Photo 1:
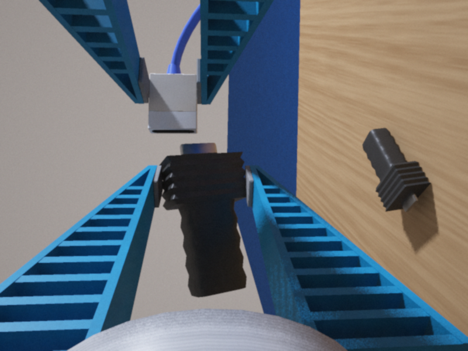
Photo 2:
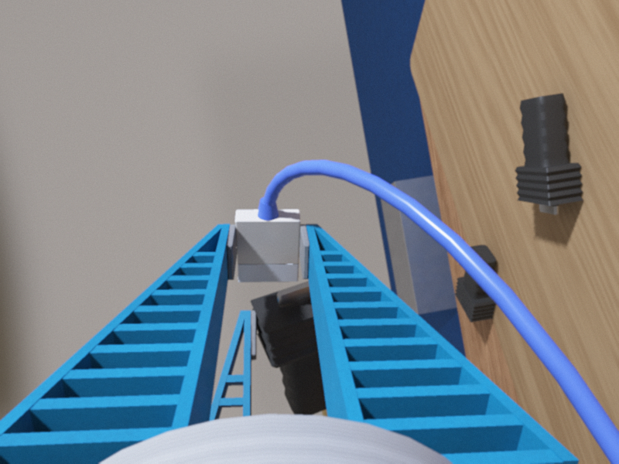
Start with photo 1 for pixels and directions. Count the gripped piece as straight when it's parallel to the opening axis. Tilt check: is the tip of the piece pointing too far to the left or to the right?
left
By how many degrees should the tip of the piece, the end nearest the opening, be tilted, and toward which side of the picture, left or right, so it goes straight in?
8° to the right
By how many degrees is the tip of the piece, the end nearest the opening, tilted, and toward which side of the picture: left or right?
8° to the left
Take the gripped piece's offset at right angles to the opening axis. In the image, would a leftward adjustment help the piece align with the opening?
Yes
